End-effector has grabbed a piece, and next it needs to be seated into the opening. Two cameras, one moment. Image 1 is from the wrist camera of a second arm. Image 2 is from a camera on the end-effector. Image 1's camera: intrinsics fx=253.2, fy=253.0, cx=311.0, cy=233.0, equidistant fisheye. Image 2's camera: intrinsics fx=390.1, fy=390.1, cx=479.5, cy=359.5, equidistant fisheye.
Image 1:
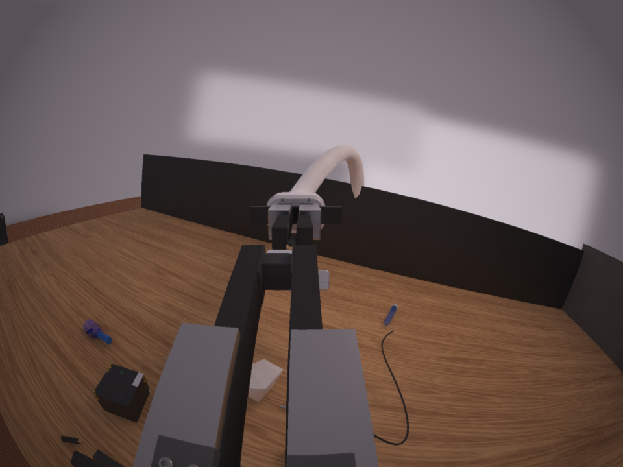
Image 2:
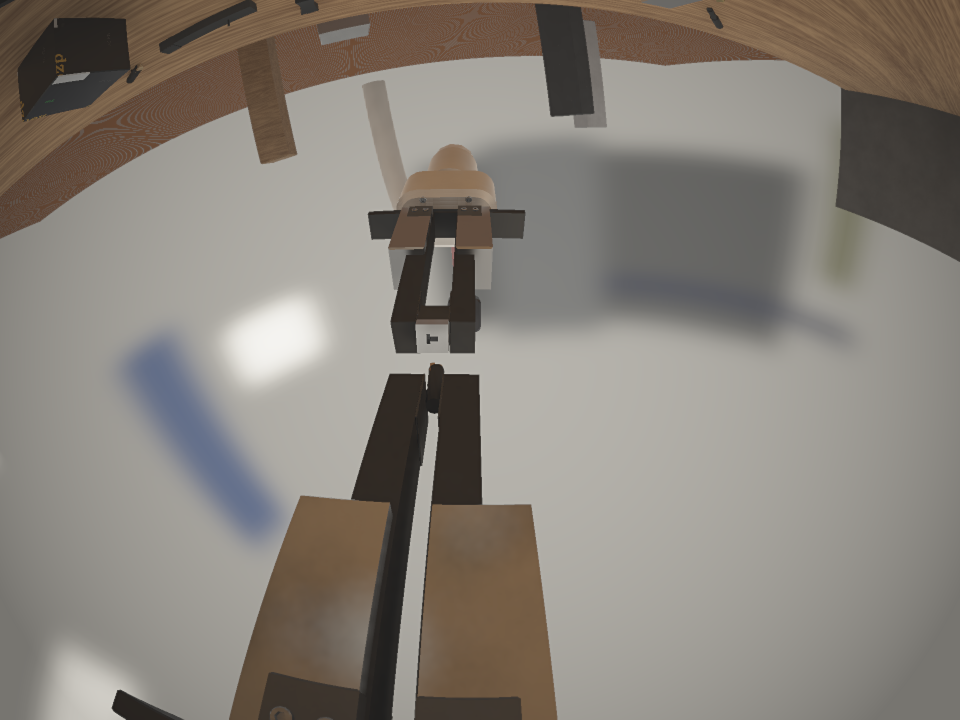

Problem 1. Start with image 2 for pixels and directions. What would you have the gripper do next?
Tilt the piece's tail end 2° left, pivoting on its tip. Shift the piece 4.0 mm left and 1.0 mm to the far side. Then push it straight in.
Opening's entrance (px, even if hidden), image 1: (280, 262)
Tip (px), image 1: (289, 250)
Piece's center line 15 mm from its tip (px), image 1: (291, 244)
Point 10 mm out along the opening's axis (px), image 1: (282, 256)
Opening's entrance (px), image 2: (432, 339)
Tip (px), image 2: (436, 365)
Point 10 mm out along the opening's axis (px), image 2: (430, 349)
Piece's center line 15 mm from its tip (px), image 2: (435, 385)
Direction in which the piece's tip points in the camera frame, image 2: [-0.06, -0.50, 0.86]
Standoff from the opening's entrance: 25.2 mm
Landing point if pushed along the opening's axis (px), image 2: (440, 338)
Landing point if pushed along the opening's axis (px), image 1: (287, 262)

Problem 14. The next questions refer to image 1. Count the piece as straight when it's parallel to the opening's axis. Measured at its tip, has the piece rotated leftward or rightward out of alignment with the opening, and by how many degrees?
Leftward, 2°
